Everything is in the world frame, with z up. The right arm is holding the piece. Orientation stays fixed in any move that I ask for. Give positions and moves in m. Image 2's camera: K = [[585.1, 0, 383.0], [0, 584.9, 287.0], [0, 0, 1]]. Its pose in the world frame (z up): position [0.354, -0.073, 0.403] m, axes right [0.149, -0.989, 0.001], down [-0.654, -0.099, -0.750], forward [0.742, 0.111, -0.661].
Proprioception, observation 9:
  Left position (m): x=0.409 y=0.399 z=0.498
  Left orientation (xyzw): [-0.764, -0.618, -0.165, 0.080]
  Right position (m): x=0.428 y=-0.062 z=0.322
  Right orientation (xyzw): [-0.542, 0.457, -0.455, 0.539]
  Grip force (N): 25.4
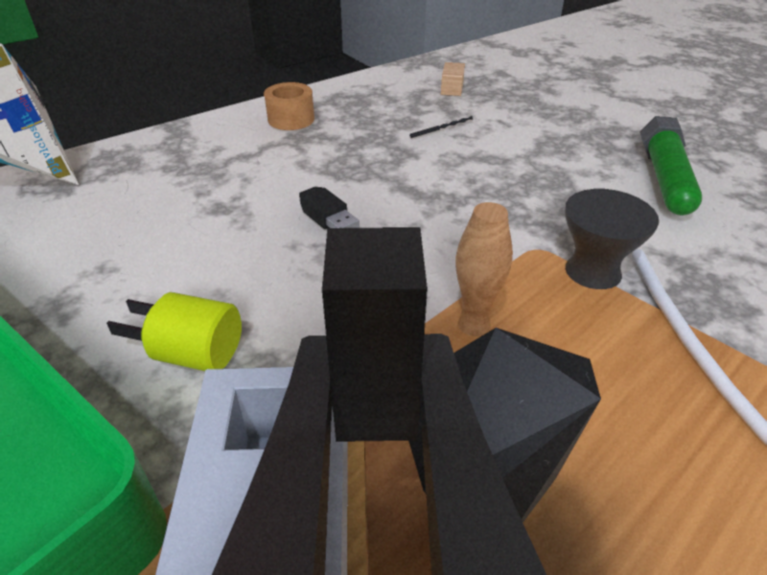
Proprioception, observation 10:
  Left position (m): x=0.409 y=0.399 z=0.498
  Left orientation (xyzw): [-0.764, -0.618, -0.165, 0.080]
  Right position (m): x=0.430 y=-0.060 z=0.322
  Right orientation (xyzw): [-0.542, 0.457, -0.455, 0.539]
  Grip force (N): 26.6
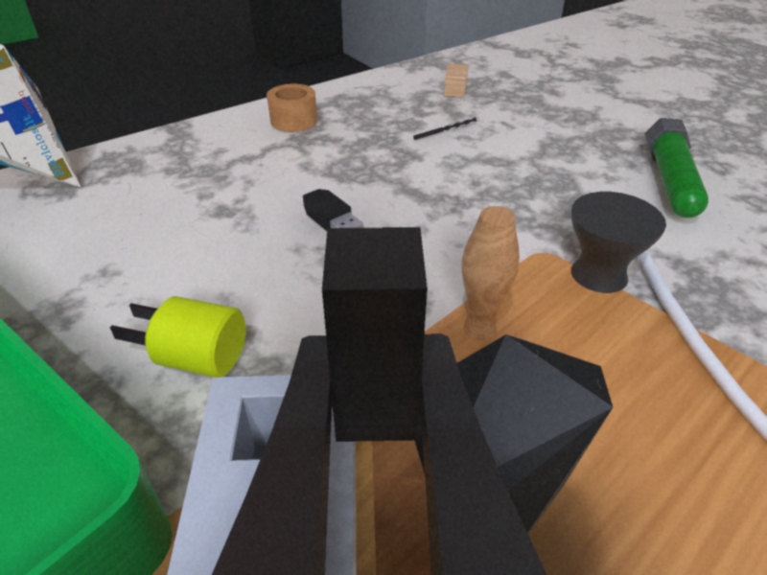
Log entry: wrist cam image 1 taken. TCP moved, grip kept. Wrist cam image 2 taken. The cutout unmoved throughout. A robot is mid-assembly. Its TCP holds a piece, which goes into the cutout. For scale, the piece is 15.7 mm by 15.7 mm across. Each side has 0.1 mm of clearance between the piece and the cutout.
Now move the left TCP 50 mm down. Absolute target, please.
x=0.409 y=0.399 z=0.448
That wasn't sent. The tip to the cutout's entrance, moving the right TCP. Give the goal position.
x=0.429 y=-0.038 z=0.313
